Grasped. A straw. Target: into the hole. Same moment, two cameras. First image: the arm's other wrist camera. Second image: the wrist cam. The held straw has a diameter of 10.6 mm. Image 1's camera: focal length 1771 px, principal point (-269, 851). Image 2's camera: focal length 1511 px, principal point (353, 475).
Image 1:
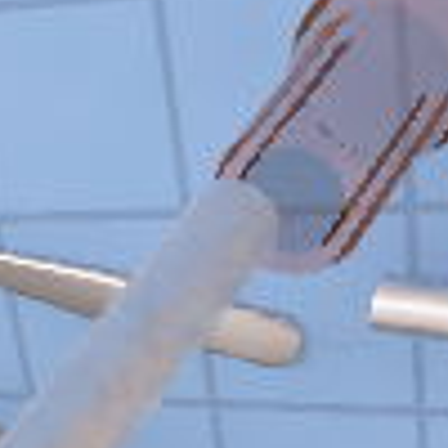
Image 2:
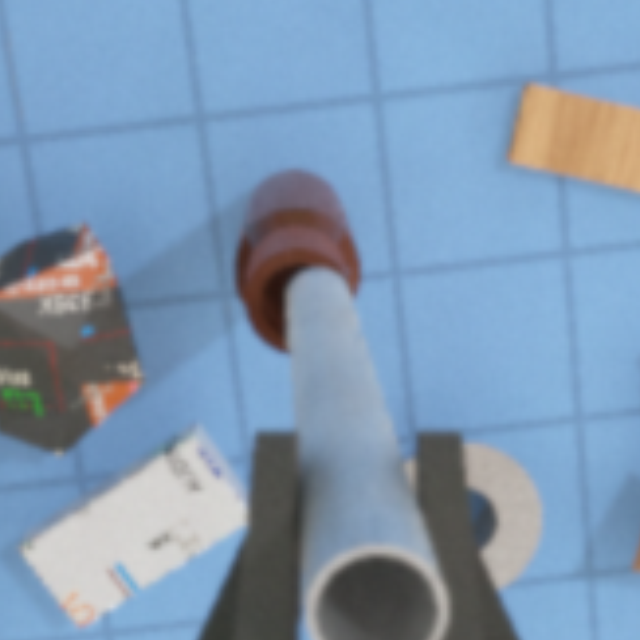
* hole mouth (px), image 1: (289, 201)
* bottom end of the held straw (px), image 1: (233, 224)
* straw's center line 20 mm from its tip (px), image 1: (163, 314)
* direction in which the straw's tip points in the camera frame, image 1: [0.53, -0.67, 0.52]
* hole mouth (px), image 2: (298, 302)
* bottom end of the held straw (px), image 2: (318, 300)
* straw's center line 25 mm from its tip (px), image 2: (323, 327)
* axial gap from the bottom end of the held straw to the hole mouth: 11.8 mm
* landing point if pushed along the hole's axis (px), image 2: (317, 289)
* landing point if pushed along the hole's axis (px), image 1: (270, 174)

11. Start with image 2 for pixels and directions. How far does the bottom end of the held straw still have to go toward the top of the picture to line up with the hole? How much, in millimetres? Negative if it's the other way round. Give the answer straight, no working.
-2.3

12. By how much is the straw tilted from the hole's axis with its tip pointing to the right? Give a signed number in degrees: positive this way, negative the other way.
-1

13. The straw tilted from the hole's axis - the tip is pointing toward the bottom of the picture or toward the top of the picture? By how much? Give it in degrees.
0 degrees

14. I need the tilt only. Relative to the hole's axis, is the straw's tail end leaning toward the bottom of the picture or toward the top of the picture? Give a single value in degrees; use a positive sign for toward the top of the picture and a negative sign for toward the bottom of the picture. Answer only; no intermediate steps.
0
